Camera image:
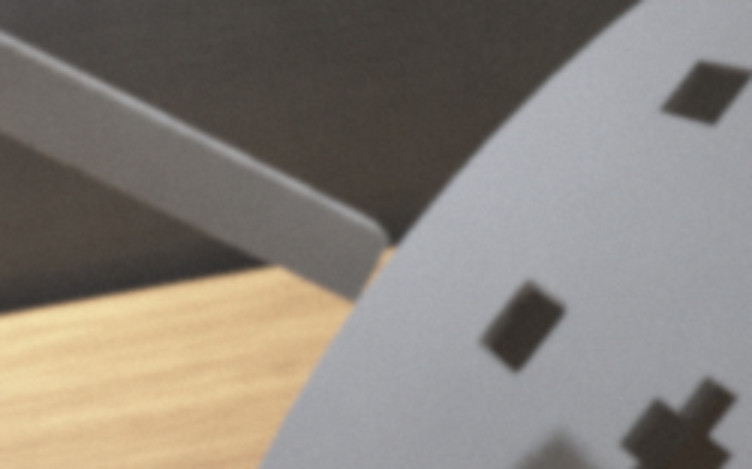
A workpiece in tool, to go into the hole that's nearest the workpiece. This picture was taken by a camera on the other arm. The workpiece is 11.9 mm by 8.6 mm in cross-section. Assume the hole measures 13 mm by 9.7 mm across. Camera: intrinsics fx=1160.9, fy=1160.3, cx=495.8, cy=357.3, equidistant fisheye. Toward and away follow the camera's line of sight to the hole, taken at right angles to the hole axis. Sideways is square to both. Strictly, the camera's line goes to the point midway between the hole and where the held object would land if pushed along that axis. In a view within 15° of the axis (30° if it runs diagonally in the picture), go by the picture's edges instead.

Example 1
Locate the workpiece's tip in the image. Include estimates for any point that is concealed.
[364, 262]

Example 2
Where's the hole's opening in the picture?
[520, 326]

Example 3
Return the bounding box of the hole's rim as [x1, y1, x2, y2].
[478, 281, 566, 375]

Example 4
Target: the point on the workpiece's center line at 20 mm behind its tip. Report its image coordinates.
[212, 185]

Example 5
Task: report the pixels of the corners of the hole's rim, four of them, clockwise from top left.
[526, 281], [566, 309], [514, 375], [478, 341]

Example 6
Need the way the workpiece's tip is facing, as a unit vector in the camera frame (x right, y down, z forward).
[0.83, 0.41, 0.39]

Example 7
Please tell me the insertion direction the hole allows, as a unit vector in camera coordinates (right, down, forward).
[0.71, 0.54, 0.46]

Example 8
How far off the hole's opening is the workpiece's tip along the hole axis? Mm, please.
20 mm

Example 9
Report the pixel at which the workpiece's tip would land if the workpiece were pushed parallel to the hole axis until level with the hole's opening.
[485, 353]

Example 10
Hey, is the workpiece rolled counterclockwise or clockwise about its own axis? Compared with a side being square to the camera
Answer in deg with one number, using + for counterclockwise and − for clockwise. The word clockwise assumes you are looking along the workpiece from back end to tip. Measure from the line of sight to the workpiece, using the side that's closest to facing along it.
-6

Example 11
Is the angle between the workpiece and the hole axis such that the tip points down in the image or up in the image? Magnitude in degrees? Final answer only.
10° up

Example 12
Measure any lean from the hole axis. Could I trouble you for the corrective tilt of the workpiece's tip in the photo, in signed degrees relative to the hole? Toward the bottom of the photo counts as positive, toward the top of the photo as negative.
+10°

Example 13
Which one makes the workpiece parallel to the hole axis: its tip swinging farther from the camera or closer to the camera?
farther

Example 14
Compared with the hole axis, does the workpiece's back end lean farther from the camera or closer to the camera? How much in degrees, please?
4° farther

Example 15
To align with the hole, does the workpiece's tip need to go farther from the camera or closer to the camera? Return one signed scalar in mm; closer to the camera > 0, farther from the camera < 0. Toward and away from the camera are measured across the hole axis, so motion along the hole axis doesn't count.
3

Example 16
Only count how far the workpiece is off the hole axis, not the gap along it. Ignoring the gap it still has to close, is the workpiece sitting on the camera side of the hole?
No
